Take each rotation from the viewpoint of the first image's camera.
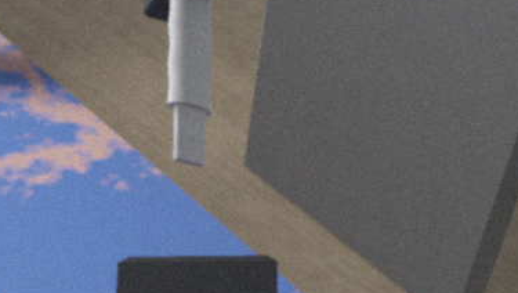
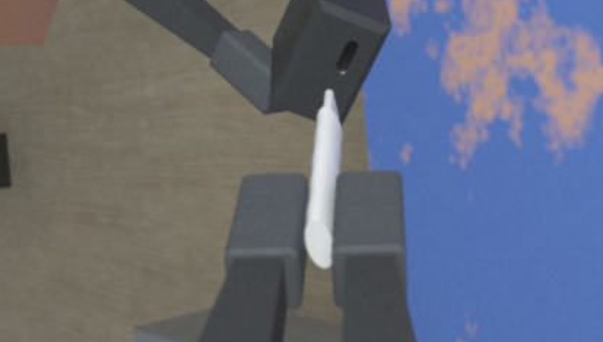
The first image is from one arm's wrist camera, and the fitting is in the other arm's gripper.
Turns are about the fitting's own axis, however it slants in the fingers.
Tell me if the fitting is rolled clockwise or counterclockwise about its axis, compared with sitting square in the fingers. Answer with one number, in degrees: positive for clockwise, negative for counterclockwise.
+9
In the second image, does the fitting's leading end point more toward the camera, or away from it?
Away
